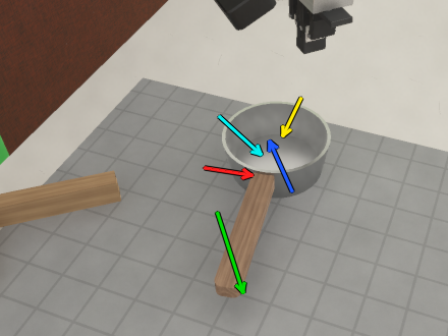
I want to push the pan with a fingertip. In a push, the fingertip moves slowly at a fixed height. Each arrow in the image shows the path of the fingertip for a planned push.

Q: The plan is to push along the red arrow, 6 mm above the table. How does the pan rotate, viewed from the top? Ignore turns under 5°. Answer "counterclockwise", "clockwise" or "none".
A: counterclockwise
